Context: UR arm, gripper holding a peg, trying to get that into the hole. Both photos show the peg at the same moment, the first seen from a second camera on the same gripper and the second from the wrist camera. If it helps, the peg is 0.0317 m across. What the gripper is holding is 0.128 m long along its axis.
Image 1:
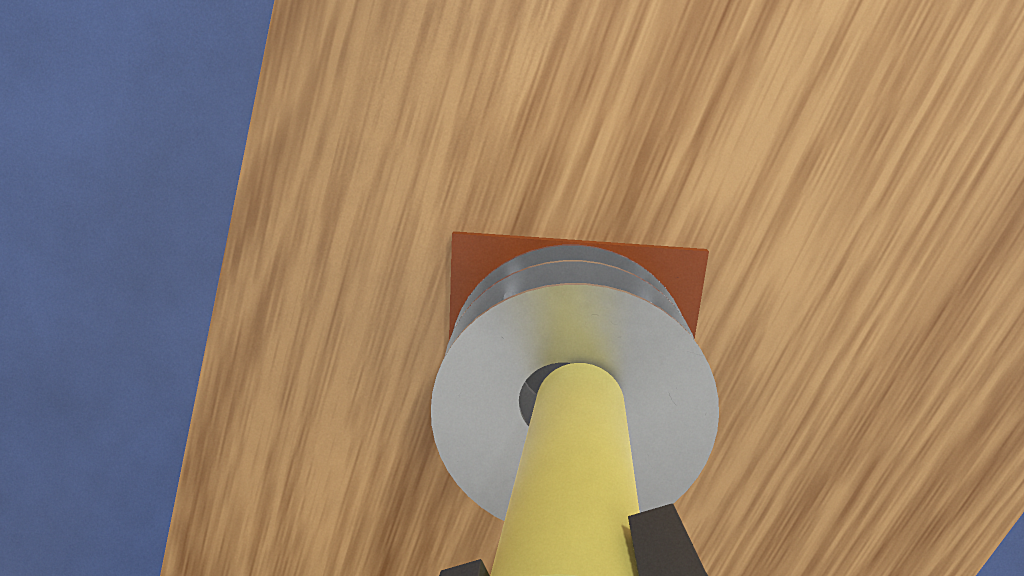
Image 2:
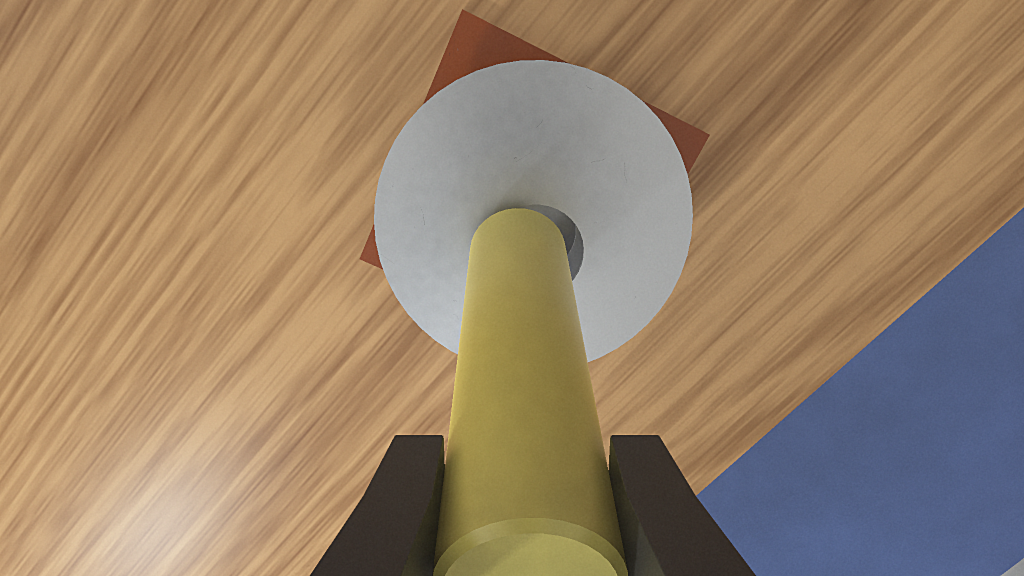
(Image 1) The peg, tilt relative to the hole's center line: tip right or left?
right
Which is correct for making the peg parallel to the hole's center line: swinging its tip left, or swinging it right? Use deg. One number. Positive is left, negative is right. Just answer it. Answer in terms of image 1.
3
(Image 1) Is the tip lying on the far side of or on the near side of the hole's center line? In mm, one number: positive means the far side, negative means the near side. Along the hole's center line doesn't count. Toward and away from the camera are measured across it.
-1
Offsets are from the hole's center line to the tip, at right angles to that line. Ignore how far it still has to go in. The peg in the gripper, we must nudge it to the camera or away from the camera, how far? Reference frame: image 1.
Away from the camera, 1 mm.
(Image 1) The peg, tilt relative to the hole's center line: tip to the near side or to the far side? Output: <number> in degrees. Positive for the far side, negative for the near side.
10
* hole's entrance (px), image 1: (562, 402)
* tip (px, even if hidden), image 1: (580, 403)
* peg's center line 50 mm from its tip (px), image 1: (576, 464)
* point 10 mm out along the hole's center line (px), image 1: (563, 416)
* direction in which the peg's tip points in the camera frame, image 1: [0.12, -0.17, 0.98]
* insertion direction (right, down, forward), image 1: [0.05, -0.33, 0.94]
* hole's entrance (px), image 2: (535, 252)
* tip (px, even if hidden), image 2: (517, 250)
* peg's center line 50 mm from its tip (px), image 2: (520, 331)
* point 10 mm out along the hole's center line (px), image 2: (536, 260)
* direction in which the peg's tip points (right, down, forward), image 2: [-0.01, -0.48, 0.88]
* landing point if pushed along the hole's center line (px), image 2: (517, 248)
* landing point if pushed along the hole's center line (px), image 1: (579, 400)
